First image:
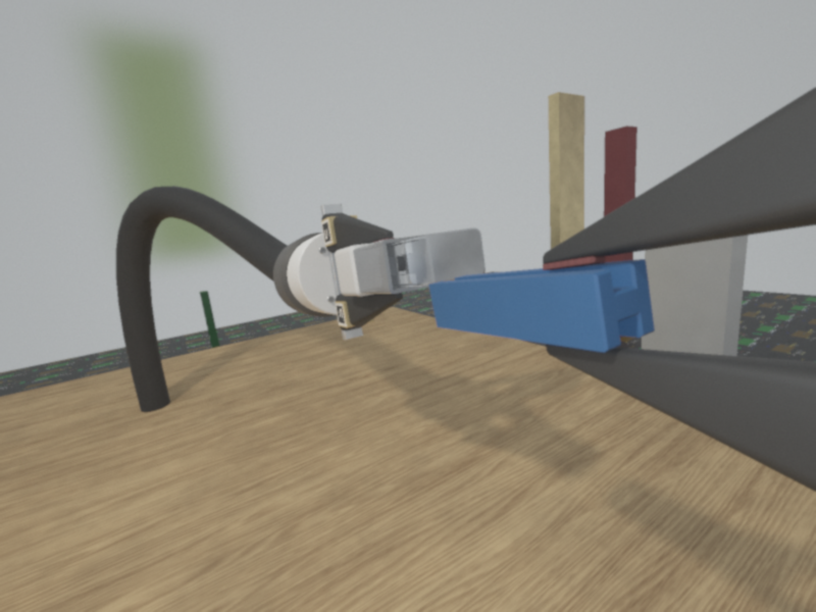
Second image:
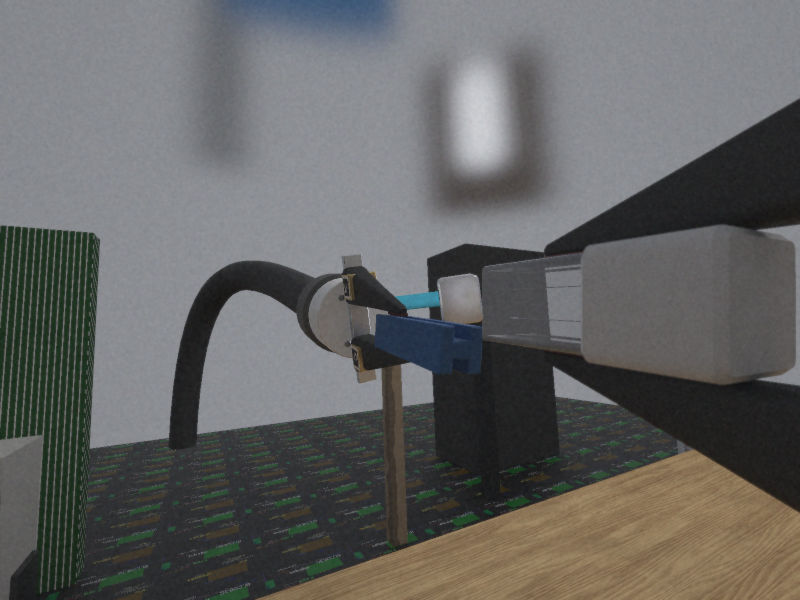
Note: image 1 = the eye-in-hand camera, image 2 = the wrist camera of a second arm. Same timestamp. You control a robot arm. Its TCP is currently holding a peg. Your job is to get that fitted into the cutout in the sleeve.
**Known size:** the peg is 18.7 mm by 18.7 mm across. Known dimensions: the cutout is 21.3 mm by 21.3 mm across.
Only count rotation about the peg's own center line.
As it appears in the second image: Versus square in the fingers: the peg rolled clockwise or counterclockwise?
clockwise

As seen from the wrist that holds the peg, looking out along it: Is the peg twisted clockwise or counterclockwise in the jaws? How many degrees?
12° counterclockwise

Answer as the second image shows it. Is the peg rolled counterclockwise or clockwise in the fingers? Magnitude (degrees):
12° clockwise

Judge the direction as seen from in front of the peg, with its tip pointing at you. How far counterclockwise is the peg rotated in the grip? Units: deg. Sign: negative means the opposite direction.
-12
